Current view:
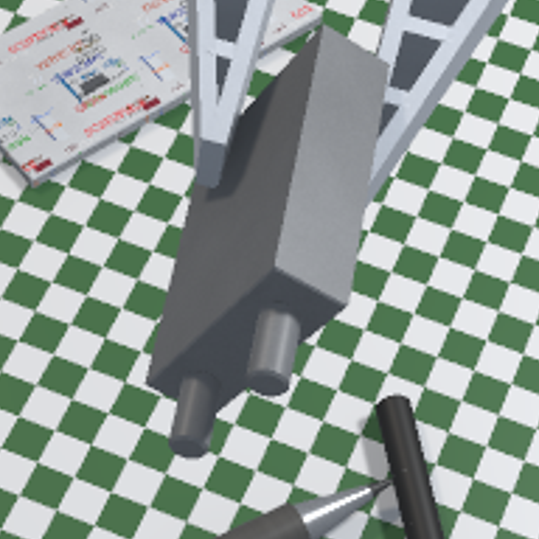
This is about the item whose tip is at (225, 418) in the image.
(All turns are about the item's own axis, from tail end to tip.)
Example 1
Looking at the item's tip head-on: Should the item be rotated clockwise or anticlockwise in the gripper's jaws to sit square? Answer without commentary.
anticlockwise

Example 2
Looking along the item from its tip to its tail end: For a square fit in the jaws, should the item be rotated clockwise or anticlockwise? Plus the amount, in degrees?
23° anticlockwise
